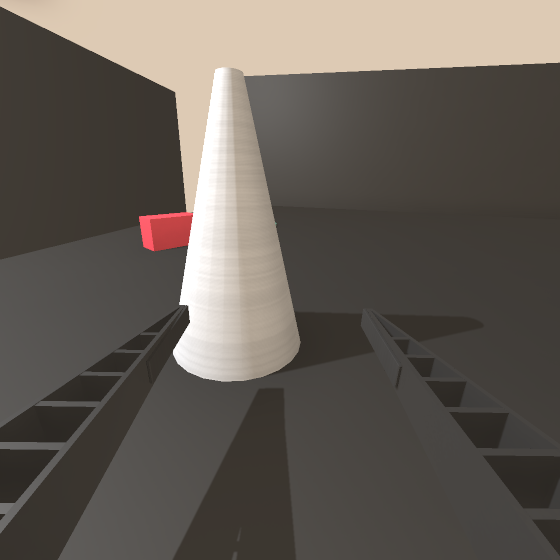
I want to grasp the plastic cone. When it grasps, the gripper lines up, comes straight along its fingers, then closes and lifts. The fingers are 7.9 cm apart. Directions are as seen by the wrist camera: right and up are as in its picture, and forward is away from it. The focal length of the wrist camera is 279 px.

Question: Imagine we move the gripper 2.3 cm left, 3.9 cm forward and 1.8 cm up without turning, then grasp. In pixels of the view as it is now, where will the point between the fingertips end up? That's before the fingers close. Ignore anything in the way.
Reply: [237, 276]

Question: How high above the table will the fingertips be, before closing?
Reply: 4.7 cm

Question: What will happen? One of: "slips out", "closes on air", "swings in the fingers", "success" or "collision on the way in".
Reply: success
